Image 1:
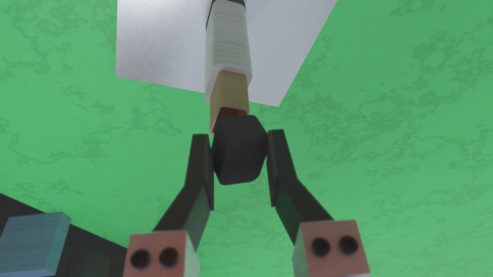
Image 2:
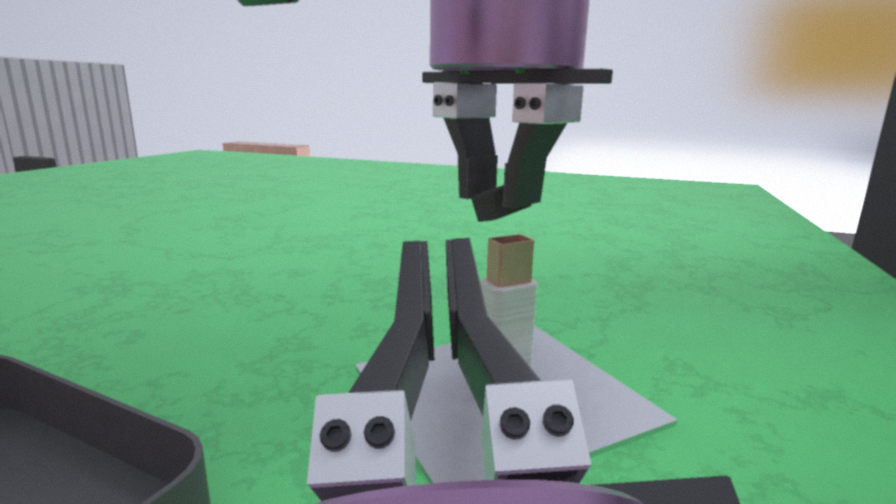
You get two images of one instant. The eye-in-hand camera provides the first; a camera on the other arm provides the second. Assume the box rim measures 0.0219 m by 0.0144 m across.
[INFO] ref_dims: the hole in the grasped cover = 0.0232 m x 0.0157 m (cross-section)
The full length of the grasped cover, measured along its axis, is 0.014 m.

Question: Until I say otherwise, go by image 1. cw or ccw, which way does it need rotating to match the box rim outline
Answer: cw
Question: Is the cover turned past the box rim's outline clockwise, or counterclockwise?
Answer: counterclockwise
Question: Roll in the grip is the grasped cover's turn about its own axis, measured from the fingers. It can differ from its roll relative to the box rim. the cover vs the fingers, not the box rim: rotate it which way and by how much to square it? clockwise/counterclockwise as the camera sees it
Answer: counterclockwise, 15.1°
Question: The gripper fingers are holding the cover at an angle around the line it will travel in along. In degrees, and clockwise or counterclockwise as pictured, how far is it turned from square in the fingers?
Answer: 15.1 degrees, clockwise
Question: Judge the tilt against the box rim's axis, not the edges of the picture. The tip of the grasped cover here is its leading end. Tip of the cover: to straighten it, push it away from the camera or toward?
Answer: Toward
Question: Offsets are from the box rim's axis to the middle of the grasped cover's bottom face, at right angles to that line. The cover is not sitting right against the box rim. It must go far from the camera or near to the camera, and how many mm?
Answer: Far from the camera, by 5 mm.
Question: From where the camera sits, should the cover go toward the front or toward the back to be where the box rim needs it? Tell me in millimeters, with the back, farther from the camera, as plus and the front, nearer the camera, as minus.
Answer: +5 mm
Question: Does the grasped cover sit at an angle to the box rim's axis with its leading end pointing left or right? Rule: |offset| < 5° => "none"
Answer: left
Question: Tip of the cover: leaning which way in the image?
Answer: Left
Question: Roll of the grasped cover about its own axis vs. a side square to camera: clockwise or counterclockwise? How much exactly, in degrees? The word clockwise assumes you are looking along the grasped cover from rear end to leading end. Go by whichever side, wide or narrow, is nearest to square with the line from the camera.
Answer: clockwise, 31.9°
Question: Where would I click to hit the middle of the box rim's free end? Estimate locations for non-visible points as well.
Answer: (229, 122)
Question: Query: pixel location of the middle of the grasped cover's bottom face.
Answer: (233, 139)
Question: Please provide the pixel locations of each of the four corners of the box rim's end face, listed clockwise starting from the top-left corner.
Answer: (220, 103), (251, 109), (237, 139), (208, 134)
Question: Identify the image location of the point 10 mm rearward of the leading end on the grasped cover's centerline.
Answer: (241, 155)
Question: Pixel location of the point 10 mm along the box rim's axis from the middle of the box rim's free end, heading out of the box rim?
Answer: (229, 139)
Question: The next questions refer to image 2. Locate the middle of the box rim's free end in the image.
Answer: (511, 239)
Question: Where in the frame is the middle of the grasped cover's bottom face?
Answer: (504, 213)
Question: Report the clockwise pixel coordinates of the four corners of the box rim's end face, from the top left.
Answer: (486, 237), (520, 233), (536, 240), (500, 244)
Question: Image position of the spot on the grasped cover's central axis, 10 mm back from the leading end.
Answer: (499, 195)
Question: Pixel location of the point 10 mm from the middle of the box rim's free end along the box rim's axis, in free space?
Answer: (512, 220)
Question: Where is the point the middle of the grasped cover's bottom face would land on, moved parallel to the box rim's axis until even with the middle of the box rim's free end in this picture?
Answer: (503, 240)
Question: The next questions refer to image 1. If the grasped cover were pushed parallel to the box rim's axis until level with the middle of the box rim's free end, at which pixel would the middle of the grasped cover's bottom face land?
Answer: (231, 115)
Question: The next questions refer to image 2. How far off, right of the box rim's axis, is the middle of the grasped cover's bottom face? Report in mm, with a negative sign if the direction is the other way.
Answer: -4
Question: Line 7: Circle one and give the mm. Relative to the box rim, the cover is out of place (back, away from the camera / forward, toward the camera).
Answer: Forward, toward the camera, 3 mm
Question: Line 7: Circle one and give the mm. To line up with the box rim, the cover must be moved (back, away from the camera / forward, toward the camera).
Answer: Back, away from the camera, 3 mm
